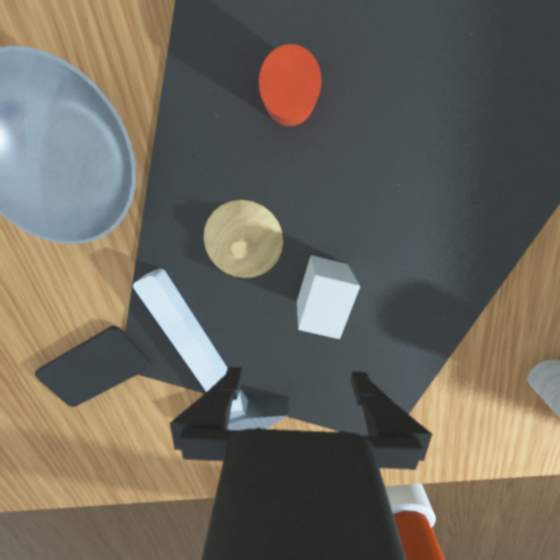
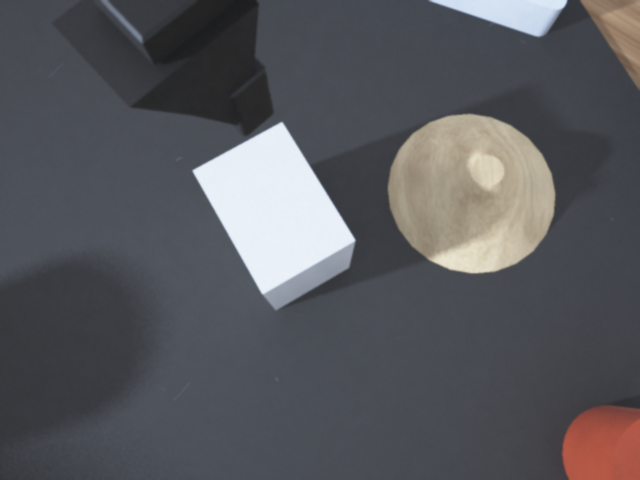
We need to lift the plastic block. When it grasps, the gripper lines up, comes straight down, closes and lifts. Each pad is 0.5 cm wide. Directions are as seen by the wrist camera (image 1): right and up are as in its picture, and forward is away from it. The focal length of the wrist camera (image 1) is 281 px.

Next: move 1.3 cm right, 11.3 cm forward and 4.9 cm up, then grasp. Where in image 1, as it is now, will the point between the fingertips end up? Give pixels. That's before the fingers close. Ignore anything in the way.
(303, 285)

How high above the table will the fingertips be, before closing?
3.8 cm

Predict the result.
A finger hits the plastic block on the way in.
